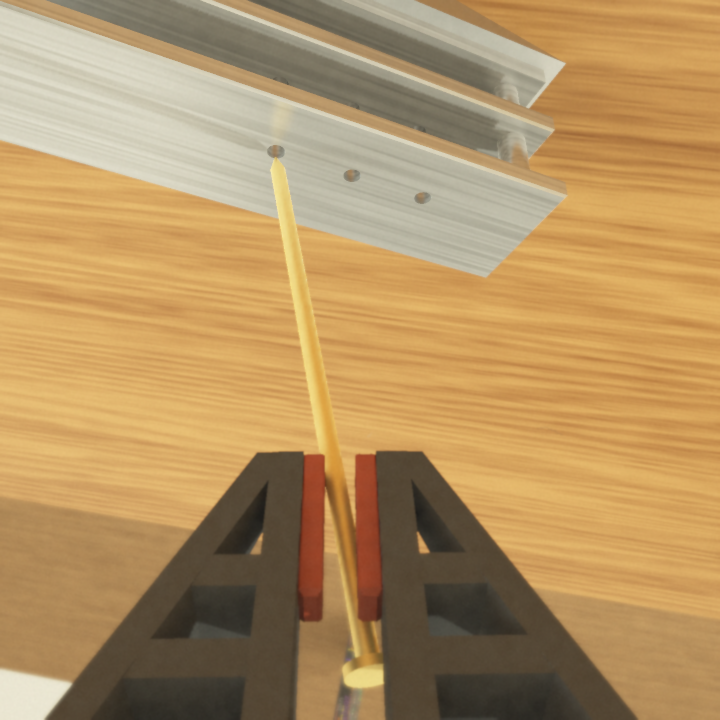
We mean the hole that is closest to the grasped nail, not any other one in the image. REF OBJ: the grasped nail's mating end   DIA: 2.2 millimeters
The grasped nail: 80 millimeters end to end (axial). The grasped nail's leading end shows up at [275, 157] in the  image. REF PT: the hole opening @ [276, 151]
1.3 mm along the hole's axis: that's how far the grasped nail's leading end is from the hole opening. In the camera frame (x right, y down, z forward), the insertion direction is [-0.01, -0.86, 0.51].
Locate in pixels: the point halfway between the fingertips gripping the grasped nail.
[340, 467]
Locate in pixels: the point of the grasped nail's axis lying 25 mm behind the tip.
[295, 264]
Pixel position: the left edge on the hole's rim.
[266, 151]
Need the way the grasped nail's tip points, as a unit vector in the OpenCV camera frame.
[-0.17, -0.72, 0.67]
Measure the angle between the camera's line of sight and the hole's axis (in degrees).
45
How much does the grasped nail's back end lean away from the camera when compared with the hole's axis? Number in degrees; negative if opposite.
-13
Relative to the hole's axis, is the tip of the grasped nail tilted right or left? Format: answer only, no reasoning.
left
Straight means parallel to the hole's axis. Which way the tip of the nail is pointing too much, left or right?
It points too much to the left.
